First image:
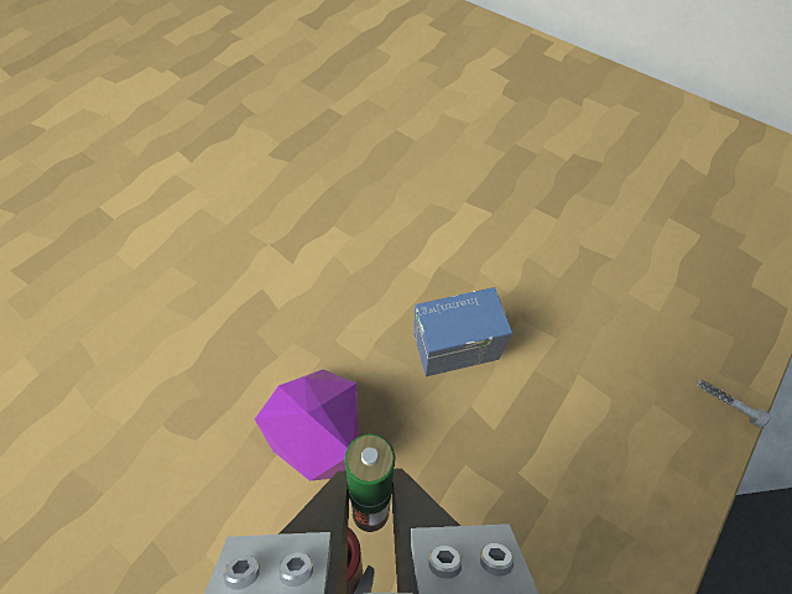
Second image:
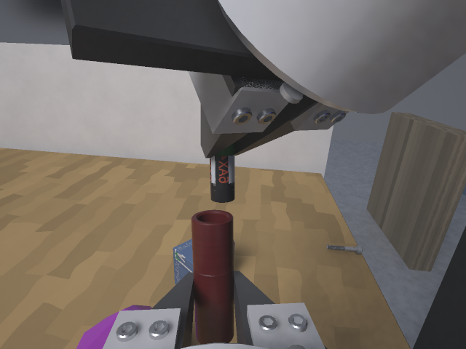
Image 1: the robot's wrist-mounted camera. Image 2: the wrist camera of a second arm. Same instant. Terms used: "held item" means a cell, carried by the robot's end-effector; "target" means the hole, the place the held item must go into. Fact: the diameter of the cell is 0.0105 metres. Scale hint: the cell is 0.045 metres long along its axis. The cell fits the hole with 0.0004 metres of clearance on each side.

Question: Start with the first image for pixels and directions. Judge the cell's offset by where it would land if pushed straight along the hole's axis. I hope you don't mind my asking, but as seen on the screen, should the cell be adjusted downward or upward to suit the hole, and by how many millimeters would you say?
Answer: Downward, 10.2 mm
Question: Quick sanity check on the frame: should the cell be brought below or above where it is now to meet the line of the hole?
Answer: Below
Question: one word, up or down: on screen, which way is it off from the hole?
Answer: up
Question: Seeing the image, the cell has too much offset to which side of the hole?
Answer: The right
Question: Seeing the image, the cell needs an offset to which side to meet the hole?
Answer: The left
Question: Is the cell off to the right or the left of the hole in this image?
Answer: The right
